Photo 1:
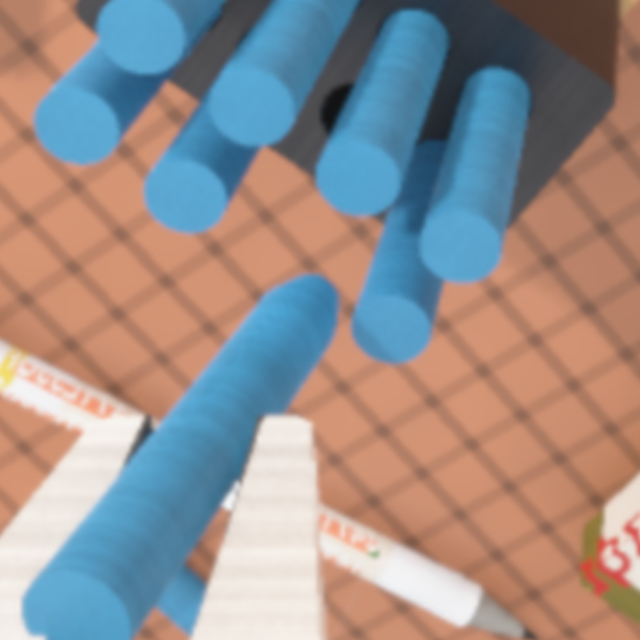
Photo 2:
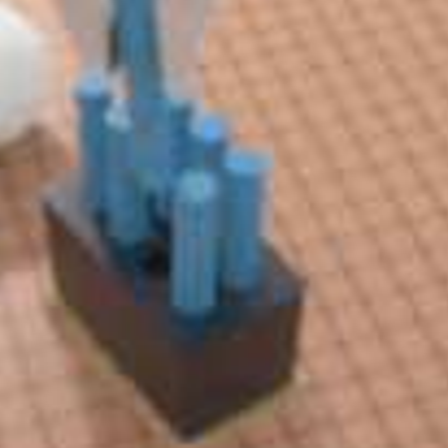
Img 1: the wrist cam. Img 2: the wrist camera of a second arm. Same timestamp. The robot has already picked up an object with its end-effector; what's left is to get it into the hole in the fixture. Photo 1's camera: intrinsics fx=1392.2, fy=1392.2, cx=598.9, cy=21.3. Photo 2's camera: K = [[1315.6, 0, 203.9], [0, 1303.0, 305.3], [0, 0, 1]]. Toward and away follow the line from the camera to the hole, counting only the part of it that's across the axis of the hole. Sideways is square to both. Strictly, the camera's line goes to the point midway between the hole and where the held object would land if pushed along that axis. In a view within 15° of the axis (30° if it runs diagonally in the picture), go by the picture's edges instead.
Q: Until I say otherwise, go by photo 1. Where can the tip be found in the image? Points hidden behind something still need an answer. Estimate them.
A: (313, 298)
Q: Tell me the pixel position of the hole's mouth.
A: (356, 116)
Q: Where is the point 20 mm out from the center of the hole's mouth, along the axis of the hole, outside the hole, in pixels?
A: (325, 184)
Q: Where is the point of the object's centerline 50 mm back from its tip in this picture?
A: (111, 571)
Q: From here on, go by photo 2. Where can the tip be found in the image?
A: (156, 183)
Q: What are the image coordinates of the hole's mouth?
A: (161, 261)
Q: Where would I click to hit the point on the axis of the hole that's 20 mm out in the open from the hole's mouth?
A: (160, 207)
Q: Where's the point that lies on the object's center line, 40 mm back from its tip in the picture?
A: (139, 30)
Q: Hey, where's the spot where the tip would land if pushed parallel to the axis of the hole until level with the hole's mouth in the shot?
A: (158, 283)
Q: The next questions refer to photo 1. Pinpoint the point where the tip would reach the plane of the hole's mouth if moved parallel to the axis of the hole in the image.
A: (369, 160)
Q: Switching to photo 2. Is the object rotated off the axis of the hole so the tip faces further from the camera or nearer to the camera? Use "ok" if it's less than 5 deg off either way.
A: nearer
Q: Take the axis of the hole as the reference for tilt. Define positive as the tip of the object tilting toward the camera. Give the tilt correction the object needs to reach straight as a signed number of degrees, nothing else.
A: -7.5
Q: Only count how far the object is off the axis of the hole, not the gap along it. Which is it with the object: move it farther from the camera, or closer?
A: Move it farther from the camera, 7.0 mm.
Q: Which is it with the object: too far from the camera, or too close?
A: Too close to the camera, 7.0 mm.
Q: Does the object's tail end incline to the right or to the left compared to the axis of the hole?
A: left
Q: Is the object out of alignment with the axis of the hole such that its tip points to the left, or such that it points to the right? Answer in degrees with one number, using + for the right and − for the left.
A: 4.3
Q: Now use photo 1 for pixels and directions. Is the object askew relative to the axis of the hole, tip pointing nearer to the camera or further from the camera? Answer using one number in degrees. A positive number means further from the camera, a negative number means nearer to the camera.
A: 2.6
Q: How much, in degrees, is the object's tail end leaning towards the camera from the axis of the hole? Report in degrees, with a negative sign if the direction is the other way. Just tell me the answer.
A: 2.6
